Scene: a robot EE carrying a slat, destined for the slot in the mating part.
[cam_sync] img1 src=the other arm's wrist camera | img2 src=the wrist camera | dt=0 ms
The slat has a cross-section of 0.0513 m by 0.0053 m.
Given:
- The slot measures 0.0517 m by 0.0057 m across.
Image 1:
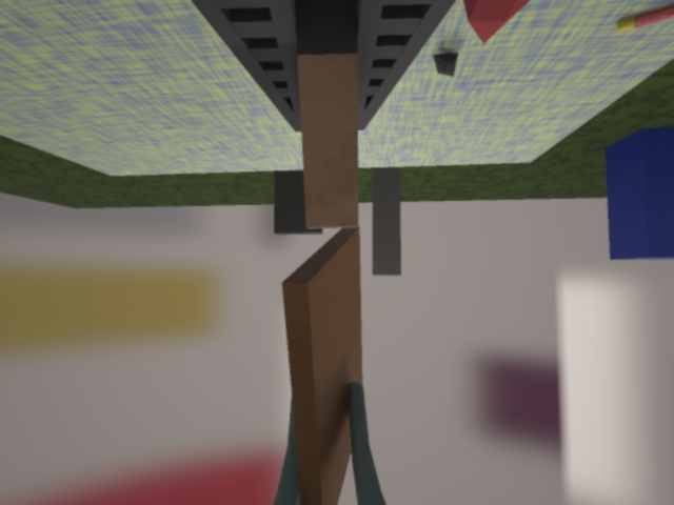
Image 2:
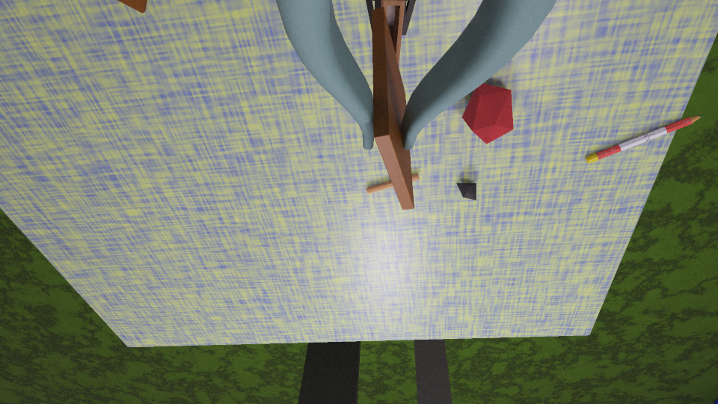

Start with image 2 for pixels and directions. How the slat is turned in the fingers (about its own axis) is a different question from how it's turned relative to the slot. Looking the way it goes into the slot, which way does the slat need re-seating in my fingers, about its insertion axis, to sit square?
Clockwise
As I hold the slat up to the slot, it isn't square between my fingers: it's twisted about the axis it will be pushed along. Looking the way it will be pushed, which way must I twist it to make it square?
Clockwise
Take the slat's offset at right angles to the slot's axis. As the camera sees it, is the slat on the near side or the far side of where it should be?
the near side
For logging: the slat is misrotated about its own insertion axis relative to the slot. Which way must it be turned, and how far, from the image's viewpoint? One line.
clockwise 16 degrees
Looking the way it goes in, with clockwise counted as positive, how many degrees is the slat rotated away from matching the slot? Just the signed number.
-16
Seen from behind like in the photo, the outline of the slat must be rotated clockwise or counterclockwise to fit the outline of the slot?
clockwise
